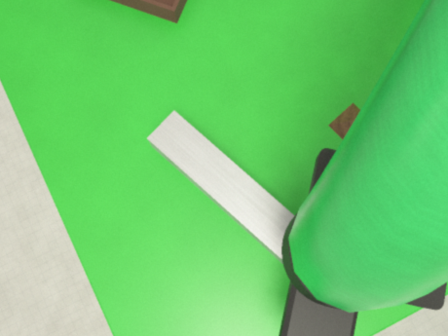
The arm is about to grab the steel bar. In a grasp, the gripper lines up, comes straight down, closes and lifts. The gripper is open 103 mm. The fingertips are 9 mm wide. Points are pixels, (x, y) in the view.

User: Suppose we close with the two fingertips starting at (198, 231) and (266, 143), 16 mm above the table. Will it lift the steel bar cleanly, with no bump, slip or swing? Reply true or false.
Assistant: true
